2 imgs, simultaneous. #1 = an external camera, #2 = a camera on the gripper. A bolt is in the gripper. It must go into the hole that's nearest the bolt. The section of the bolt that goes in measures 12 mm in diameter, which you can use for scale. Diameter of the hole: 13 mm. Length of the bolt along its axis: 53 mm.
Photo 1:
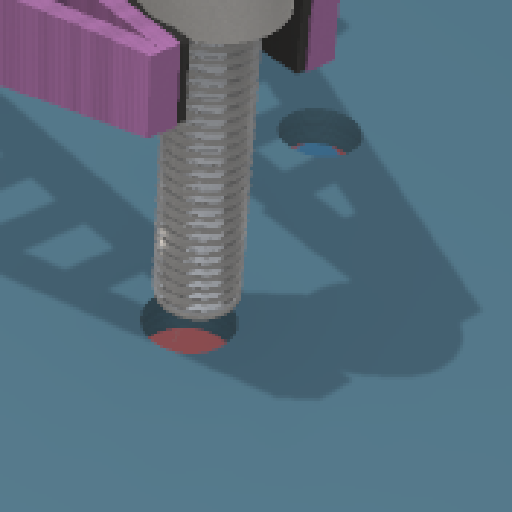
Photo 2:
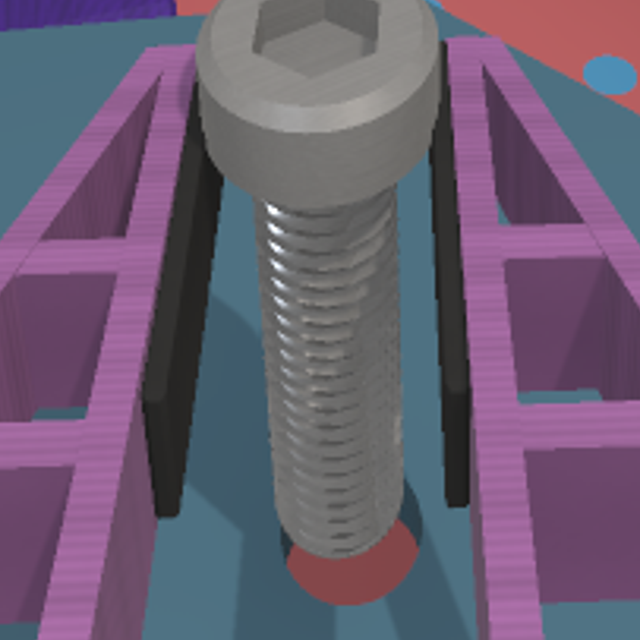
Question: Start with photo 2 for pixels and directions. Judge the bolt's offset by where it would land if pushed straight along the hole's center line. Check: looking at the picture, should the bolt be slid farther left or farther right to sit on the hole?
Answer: Farther right

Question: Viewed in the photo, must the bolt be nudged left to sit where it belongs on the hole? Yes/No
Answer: No

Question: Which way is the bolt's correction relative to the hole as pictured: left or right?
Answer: Right
